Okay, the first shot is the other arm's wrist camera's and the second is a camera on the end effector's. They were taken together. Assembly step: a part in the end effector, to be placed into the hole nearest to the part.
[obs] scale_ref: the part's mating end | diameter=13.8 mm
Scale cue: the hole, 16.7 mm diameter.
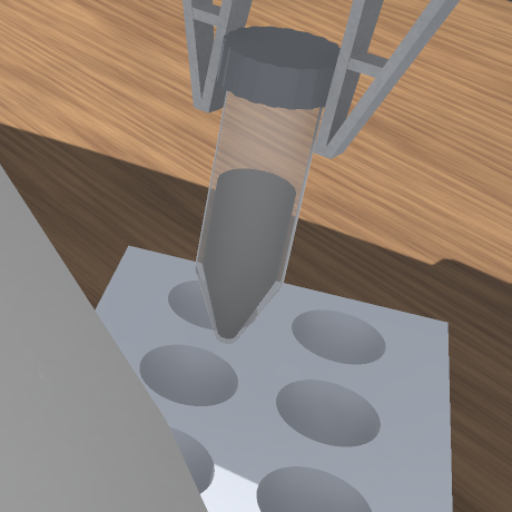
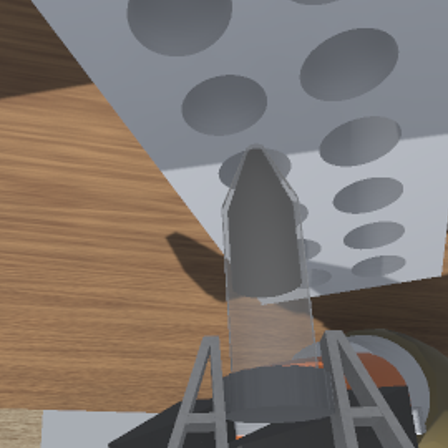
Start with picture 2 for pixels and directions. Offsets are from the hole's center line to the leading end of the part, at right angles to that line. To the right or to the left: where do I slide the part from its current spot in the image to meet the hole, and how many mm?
To the left, 5 mm
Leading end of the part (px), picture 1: (225, 337)
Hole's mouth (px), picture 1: (188, 374)
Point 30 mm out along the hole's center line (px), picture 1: (217, 220)
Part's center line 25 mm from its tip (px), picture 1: (253, 202)
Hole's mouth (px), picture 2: (224, 107)
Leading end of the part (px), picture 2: (254, 149)
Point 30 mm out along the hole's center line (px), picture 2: (233, 244)
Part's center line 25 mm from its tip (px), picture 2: (265, 269)
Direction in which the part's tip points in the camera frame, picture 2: [-0.01, -0.94, 0.33]
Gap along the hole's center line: 10 mm
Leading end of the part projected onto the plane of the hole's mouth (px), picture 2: (250, 105)
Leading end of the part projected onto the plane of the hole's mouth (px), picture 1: (215, 388)
